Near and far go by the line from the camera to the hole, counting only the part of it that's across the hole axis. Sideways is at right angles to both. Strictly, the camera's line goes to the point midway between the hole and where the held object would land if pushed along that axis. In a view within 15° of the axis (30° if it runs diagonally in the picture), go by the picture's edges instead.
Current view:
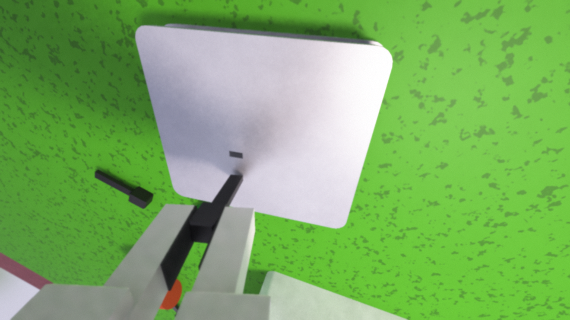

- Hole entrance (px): x=235, y=154
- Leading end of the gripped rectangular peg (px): x=236, y=177
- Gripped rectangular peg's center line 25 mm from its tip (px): x=223, y=199
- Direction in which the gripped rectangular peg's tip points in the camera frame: [0.10, -0.38, 0.92]
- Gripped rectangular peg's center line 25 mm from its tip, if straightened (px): x=218, y=205
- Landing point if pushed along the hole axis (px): x=238, y=175

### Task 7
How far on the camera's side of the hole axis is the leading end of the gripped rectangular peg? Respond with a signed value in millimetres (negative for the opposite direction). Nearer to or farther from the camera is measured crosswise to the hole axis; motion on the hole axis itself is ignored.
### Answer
-12.7

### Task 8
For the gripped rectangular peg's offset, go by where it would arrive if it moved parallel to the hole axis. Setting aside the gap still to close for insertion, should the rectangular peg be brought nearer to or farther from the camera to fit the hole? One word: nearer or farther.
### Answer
nearer

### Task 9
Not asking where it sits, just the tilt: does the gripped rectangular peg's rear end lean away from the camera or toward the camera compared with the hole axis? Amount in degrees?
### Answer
12° toward

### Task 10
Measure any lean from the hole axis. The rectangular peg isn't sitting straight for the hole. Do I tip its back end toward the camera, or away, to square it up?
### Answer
Away

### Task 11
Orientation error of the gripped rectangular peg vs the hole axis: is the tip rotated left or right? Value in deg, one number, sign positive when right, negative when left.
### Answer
-1

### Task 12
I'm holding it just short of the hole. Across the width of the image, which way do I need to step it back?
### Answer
To the left.

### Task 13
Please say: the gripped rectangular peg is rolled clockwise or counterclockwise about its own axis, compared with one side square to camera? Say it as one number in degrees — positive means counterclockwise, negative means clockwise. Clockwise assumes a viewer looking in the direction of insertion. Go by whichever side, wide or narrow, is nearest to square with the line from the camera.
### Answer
29

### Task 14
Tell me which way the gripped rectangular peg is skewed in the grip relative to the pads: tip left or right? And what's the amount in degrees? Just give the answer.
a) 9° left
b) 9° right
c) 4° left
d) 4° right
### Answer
d

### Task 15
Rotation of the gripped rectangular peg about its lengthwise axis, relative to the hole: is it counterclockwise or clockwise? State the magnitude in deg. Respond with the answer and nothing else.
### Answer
3° counterclockwise
